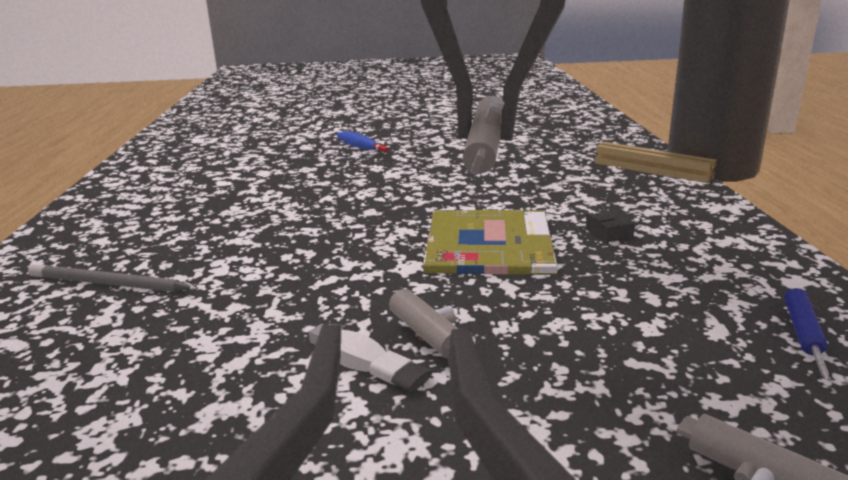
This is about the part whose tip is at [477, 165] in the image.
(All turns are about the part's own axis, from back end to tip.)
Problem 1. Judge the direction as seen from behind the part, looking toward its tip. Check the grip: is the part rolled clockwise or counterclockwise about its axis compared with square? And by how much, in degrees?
21° counterclockwise
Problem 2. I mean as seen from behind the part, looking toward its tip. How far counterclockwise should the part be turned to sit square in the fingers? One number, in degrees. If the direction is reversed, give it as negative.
-21
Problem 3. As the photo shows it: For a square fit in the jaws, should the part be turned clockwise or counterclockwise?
counterclockwise
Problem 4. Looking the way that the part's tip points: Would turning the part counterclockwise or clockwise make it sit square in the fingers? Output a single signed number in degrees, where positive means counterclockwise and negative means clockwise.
-21
